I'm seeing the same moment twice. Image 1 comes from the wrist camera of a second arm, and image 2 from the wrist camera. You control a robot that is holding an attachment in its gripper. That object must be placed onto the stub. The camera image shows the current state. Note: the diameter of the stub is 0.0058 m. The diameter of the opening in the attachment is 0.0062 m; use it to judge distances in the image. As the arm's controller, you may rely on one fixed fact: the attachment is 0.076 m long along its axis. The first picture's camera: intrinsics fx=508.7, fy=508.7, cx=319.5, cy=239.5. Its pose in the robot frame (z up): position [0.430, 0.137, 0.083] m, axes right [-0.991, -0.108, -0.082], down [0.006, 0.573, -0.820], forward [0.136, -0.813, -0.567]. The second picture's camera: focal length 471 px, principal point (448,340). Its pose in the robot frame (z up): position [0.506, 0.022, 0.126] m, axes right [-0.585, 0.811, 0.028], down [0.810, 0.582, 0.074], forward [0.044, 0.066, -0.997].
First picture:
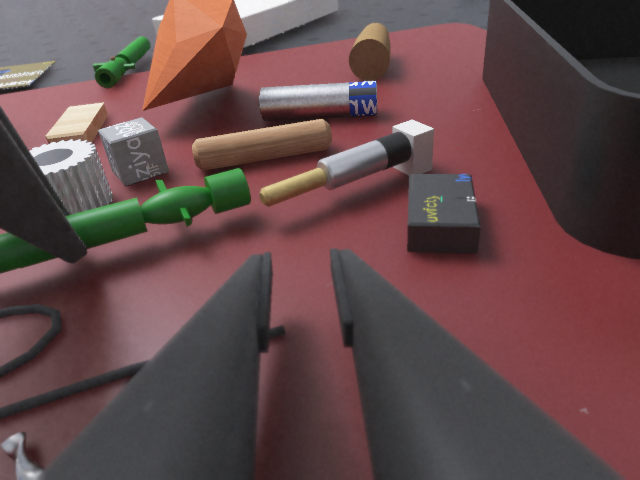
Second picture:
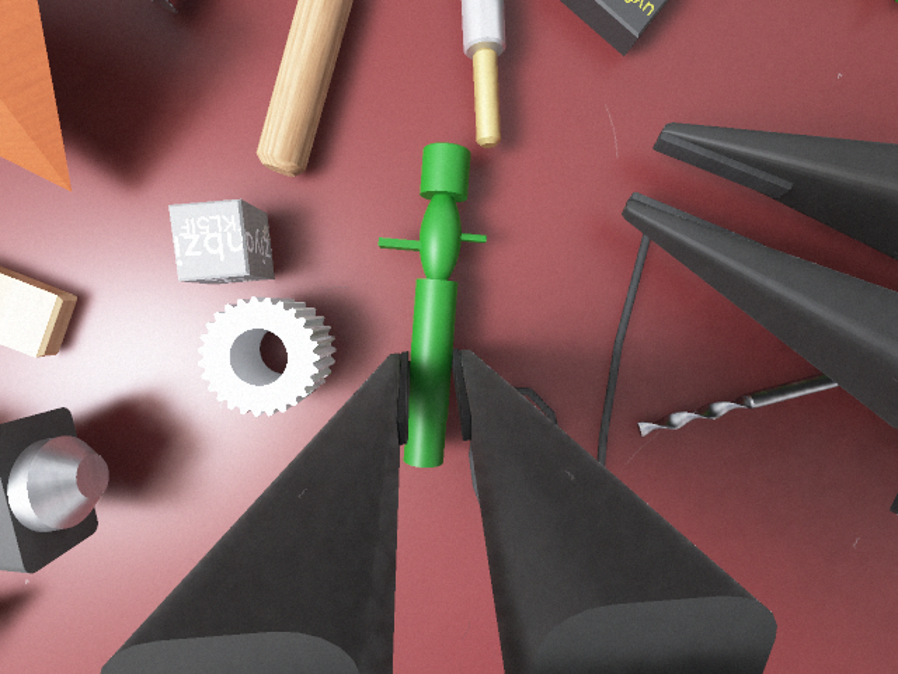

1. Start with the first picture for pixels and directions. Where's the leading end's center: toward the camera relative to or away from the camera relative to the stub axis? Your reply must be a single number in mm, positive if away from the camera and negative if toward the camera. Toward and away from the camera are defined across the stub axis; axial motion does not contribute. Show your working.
The first picture: leading end at (244,186), stub at (262,198)
The second picture: leading end at (447,150), stub at (488,145)
Let g be the gap along the axis, d the offset away from the first picture's camera, and s the offset downward in the first picture
s ≈ -5.3 mm
In the first picture it looks 3.7 mm out along the axis: 0.94 g + 0.33 d + 0.01 s = 3.7
In the second picture it looks -10.0 mm across the axis (right is positive): -0.92 d + 0.38 s = -10.0
Solving: g = 0.9 mm, d = 8.7 mm
So: 8.7
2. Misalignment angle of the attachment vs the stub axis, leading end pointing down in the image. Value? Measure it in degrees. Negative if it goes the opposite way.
4
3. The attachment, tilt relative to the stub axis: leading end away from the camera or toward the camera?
toward
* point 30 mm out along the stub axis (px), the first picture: (163,235)
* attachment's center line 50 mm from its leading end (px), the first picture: (72,233)
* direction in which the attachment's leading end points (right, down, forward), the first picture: [0.90, -0.30, 0.31]
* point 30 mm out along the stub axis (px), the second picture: (494,271)
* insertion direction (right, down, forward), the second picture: [-0.05, -1.00, -0.08]
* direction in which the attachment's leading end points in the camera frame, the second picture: [0.08, -0.99, -0.06]
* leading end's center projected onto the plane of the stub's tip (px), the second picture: (446,147)
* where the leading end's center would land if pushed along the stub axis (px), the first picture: (247,185)
